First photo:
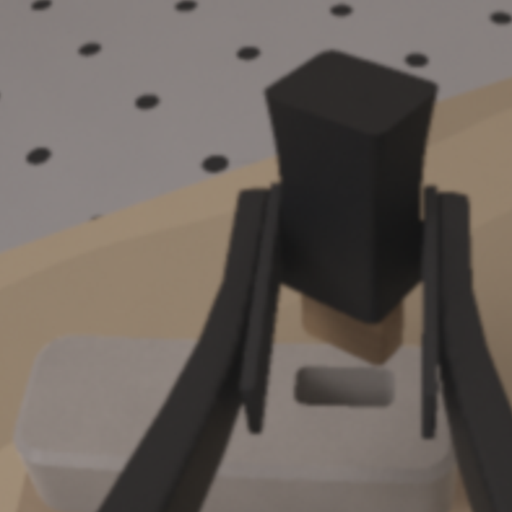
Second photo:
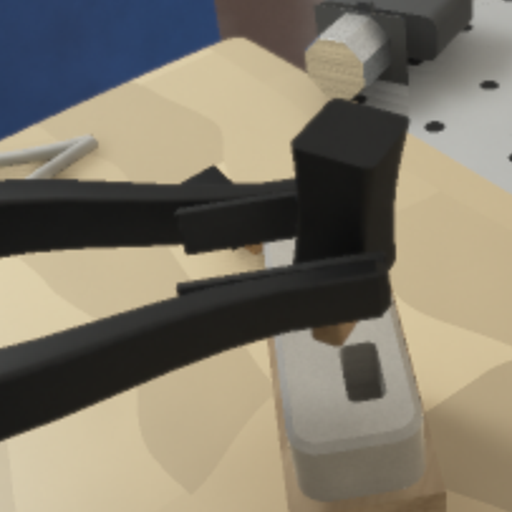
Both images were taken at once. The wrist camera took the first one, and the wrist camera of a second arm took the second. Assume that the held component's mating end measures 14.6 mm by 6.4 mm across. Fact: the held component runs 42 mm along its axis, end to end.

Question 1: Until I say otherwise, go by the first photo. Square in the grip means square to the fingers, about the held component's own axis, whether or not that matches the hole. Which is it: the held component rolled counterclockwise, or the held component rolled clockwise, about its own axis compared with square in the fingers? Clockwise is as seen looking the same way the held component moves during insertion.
Clockwise

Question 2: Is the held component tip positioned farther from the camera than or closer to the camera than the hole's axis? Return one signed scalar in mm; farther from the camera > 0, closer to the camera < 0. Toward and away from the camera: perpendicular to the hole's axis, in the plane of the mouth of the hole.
-3.2

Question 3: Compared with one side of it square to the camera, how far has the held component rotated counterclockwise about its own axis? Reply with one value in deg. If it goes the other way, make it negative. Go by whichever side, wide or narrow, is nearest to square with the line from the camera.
-35

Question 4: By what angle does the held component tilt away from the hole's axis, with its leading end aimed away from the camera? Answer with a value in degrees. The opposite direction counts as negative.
-7

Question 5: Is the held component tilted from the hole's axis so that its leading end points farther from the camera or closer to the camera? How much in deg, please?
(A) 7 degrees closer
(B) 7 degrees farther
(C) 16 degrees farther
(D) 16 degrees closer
A

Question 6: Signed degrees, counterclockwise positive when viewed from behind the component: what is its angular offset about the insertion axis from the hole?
-32

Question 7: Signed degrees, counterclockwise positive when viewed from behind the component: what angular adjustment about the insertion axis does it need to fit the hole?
+32

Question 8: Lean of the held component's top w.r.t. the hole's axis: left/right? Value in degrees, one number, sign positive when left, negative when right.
-1

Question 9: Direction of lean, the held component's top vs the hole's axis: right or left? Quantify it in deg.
1 degree right

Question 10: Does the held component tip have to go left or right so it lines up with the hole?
Left
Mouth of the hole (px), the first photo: [344, 386]
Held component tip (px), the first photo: [352, 337]
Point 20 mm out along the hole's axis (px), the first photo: [340, 305]
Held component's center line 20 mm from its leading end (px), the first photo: [351, 229]
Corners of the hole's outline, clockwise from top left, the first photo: [296, 365], [395, 368], [394, 407], [292, 404]
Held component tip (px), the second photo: [340, 320]
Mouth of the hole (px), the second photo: [362, 371]
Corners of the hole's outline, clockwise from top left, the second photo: [337, 346], [375, 340], [388, 397], [348, 403]
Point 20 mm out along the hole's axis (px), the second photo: [353, 297]
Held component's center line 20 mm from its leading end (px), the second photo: [345, 236]
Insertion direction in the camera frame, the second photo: [0.06, 0.74, 0.67]
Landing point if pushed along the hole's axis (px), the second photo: [348, 379]
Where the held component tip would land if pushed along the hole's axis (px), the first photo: [354, 402]
